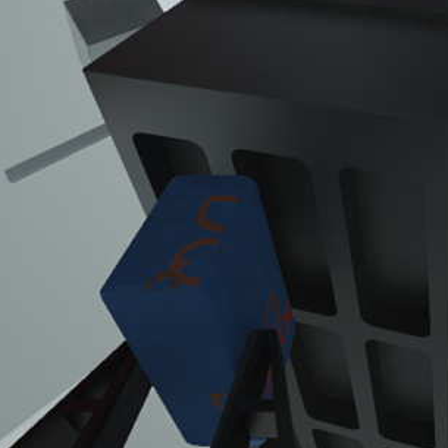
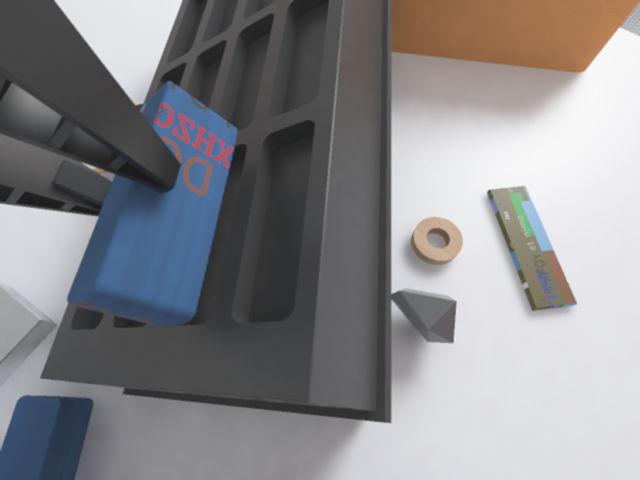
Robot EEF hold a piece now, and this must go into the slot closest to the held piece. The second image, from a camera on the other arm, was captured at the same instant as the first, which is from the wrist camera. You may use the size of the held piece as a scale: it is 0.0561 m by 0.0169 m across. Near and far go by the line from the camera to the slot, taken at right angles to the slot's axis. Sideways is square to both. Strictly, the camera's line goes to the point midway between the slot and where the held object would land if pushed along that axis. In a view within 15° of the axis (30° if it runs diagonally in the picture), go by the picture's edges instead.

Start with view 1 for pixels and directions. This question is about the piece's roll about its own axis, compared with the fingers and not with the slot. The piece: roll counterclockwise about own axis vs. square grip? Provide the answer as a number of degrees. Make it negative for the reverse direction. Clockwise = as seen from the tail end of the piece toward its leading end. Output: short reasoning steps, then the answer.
Across its leading end, its midline runs from (205, 261) to (277, 261)
Square in the fingers, that would run from (205, 261) to (277, 261)
So it's rolled about 0°
=> 0

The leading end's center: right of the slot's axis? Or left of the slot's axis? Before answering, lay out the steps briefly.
Leading end at (241, 261), slot at (288, 241)
Gap along the axis ≈ 8.0 mm
Pushed straight in, it lands at (261, 228)
Its miss has a component of 30.4 px left
Scale that way ≈ 4.24 px/mm
Offset = 30.4 / 4.24 = 7.2 mm
=> left

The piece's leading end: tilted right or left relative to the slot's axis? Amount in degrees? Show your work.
Leading end at (241, 261)
20 mm back along its center line: (196, 370)
If it were straight, that would be at (176, 367)
The difference has a component of 19.0 px right
At about 5.47 px/mm, that's 19.0 / 5.47 = 3.5 mm
Its tail end leans asin(3.5 / 20) = 10° that way, so its leading end points left
=> left, 10°

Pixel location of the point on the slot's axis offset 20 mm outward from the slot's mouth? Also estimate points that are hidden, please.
(238, 335)

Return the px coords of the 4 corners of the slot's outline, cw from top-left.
(227, 146), (308, 160), (338, 318), (274, 304)

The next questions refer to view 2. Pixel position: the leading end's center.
(202, 220)

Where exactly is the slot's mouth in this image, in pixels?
(208, 227)

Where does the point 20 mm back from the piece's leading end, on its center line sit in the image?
(127, 184)

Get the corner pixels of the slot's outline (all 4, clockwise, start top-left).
(206, 156), (248, 141), (210, 324), (162, 326)

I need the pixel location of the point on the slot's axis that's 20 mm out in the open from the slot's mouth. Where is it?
(151, 193)

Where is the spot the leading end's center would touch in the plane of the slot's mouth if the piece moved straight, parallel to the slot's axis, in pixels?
(222, 232)

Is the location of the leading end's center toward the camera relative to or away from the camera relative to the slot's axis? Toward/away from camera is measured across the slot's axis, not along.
toward
